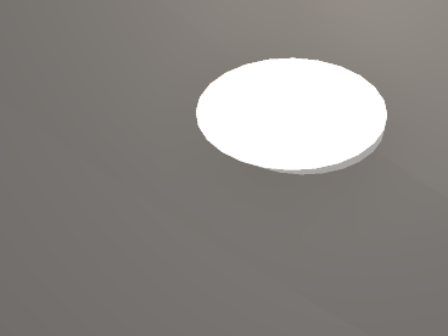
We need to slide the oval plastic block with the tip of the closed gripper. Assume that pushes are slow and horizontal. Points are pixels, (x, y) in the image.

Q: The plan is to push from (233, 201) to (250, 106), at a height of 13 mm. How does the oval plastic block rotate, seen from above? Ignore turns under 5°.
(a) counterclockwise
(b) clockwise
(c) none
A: b
